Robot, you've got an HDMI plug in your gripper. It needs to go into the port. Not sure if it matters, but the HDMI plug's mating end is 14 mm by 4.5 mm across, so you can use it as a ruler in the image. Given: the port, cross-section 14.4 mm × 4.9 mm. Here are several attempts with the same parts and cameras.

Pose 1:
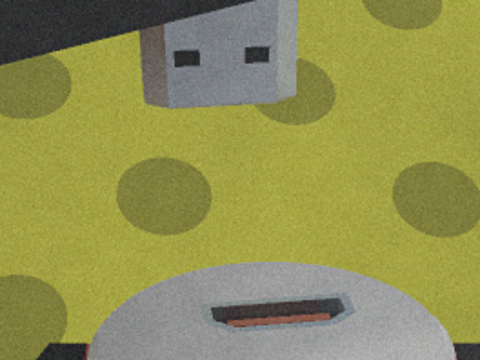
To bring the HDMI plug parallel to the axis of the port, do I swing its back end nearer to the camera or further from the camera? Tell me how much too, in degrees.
0°
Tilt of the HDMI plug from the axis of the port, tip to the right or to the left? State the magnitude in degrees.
0°
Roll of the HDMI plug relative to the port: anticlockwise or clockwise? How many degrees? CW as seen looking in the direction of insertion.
0°
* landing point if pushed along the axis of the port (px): (225, 316)

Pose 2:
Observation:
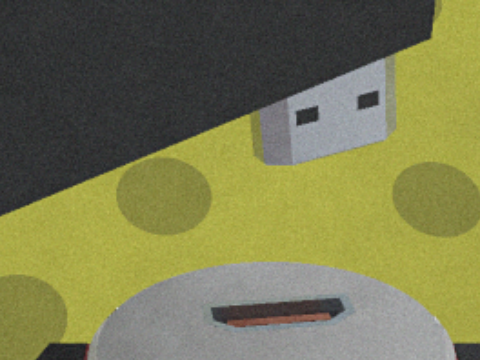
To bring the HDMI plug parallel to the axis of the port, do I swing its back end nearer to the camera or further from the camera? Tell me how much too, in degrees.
1° further
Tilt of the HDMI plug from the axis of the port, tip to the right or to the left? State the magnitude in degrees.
6° right
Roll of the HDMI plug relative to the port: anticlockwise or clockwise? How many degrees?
14° anticlockwise
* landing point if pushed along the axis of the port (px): (321, 309)

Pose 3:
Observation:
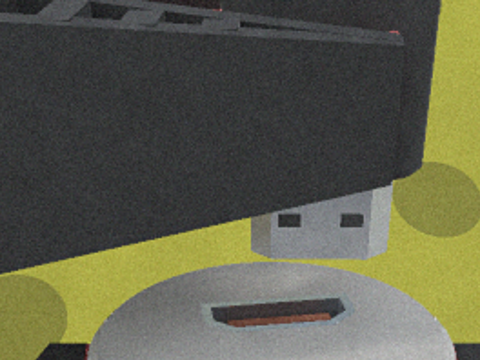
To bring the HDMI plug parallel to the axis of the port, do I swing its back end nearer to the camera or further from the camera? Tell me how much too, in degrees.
0°
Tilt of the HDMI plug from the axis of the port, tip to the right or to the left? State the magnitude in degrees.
0°
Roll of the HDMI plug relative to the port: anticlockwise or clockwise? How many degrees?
10° clockwise
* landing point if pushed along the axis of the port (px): (315, 309)

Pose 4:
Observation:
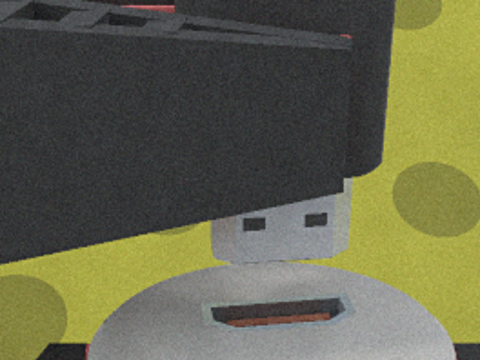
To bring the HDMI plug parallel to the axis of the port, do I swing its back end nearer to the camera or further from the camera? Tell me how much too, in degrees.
0°
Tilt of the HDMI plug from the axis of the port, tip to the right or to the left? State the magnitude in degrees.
0°
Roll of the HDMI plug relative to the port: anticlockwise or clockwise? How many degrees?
0°
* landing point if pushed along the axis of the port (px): (279, 313)

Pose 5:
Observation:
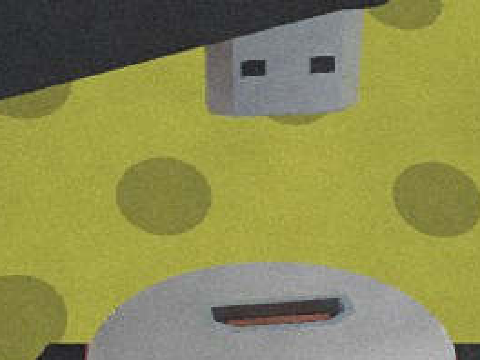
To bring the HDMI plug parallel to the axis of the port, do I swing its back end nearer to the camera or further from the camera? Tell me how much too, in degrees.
0°
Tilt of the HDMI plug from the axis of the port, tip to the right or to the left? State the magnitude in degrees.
0°
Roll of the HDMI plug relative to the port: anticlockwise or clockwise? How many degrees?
0°
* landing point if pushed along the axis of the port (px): (279, 313)

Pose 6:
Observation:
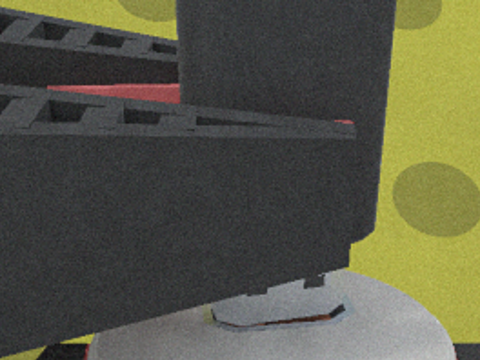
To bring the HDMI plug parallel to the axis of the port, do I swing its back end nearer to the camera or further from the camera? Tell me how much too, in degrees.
2° further
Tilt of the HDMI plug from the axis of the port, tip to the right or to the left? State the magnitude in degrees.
0°
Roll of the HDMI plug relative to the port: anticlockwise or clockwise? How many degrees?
7° anticlockwise
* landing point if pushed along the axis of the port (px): (278, 313)

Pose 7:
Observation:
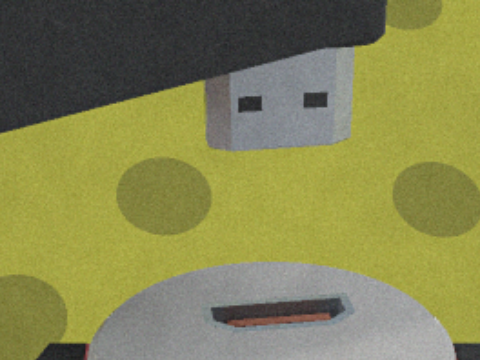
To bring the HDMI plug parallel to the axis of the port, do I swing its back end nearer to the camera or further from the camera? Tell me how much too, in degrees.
3° nearer
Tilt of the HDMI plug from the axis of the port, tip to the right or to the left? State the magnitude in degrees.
1° right
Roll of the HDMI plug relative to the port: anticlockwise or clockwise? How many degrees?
0°
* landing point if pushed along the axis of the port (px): (276, 305)

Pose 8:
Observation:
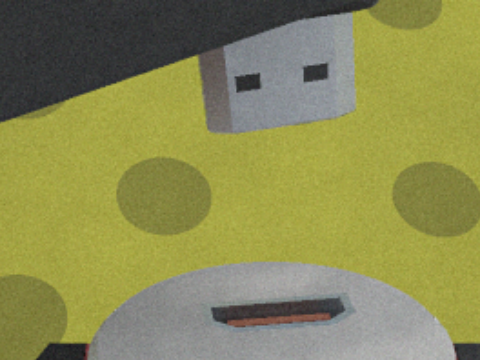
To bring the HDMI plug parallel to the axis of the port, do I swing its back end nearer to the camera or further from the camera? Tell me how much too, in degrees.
4° nearer
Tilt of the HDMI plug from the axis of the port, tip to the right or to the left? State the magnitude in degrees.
6° right
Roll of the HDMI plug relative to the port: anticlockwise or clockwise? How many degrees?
0°
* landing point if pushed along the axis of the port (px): (278, 313)
